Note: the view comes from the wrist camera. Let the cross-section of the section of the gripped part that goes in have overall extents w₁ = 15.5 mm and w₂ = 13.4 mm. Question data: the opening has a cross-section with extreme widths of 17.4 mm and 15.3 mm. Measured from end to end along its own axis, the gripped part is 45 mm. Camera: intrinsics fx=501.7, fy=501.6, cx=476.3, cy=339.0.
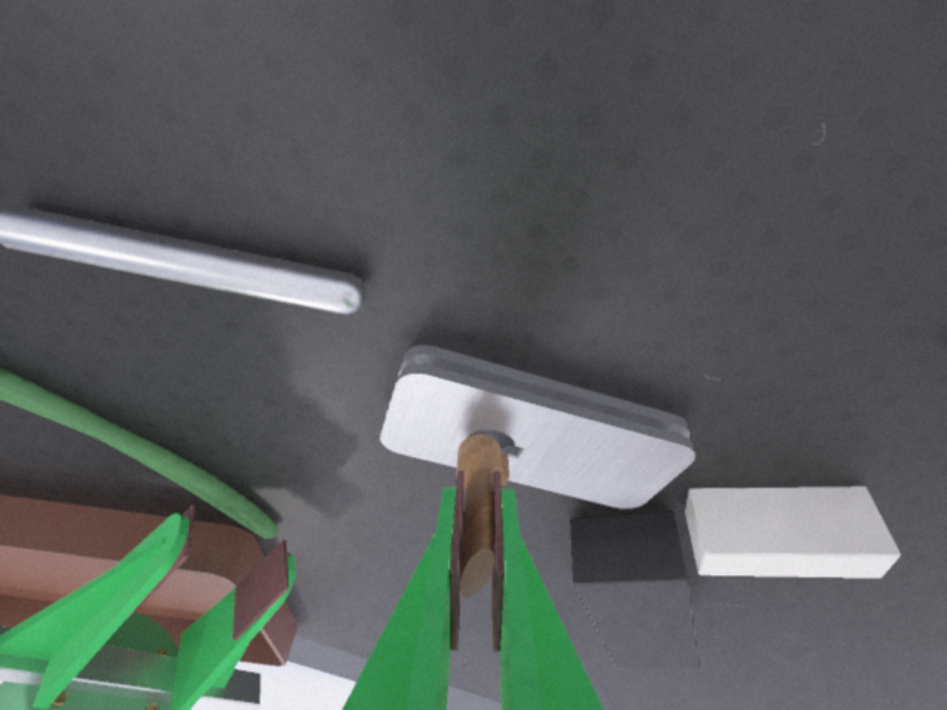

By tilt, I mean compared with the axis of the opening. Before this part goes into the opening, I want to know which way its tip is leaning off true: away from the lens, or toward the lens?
Away from the lens

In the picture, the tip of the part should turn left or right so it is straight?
right

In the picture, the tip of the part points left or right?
left

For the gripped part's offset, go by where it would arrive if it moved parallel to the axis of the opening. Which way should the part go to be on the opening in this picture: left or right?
right

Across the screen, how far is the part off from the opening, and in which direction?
3.2 mm to the left

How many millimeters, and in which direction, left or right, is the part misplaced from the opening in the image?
3.2 mm, left
